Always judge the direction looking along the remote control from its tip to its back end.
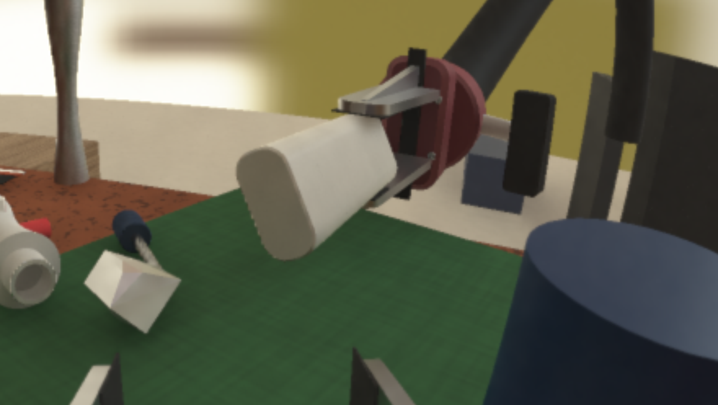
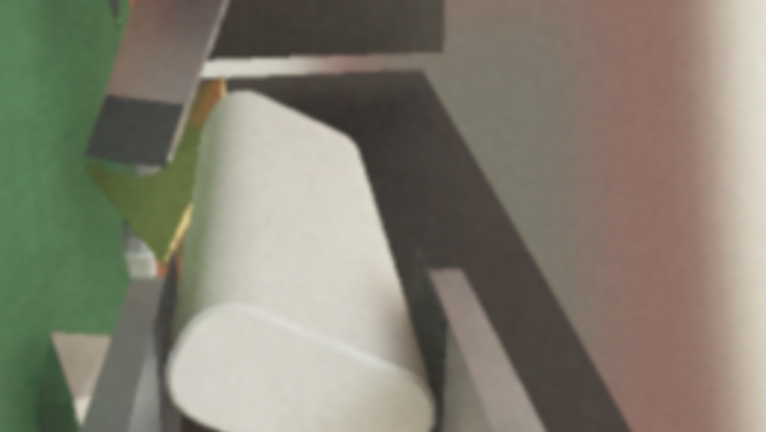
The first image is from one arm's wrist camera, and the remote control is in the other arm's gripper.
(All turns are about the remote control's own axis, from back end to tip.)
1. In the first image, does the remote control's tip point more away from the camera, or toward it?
Toward

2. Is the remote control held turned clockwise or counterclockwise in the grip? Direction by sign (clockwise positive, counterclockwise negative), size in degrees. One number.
-27

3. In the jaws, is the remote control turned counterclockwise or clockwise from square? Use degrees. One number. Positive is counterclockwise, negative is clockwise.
27
